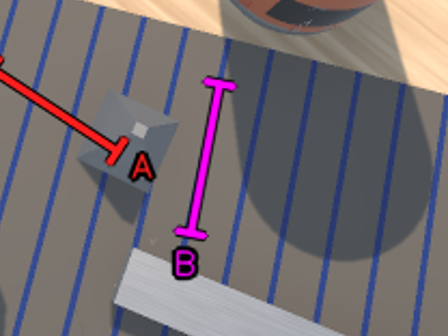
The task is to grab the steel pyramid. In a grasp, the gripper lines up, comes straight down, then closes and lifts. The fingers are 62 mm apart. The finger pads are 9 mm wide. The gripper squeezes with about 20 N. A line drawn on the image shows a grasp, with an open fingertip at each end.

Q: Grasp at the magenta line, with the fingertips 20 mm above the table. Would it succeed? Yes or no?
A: No
